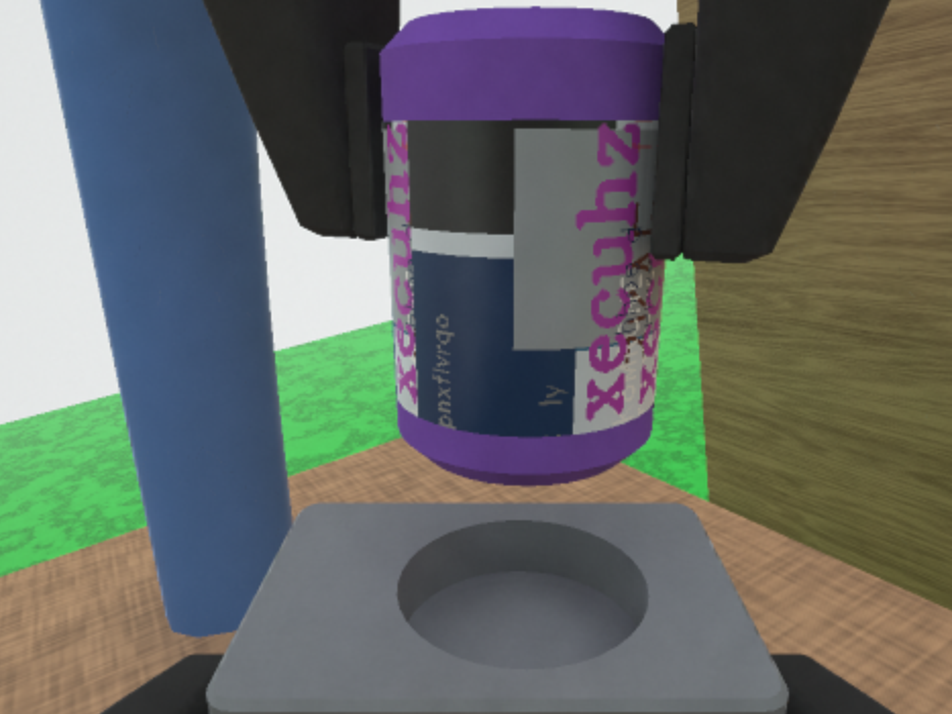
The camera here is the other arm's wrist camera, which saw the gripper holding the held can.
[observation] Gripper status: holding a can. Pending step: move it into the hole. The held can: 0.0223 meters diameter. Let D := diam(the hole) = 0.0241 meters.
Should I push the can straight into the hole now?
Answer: Yes. It's lined up and straight, so guide it straight in.
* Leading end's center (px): (524,439)
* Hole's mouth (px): (522,582)
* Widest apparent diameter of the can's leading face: 205 px
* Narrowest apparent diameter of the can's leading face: 82 px
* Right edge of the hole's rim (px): (647,585)
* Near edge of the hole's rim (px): (521,669)
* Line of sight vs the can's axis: 67 degrees
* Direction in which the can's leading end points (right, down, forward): [0.00, 0.94, 0.33]
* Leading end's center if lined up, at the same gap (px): (524,439)
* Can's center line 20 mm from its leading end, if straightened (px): (527,211)
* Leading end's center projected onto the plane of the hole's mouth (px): (522,582)
